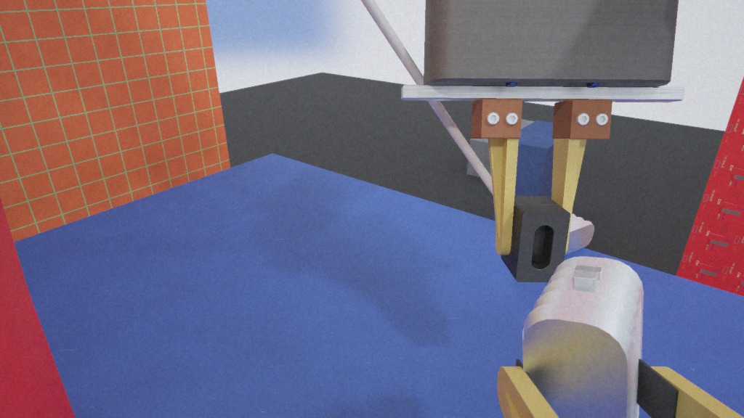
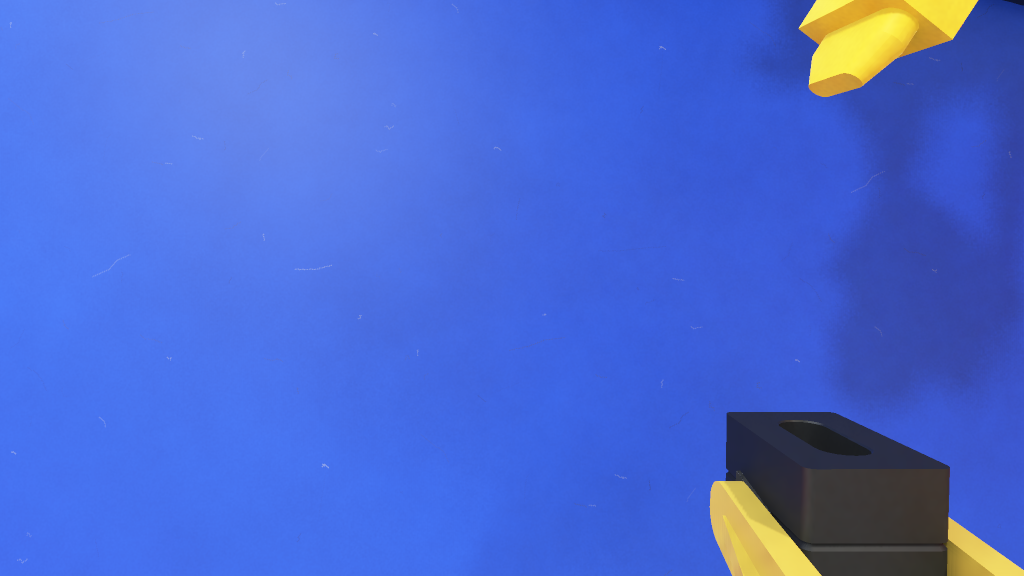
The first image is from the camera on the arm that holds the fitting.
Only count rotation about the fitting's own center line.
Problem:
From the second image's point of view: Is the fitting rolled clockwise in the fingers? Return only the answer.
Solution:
yes
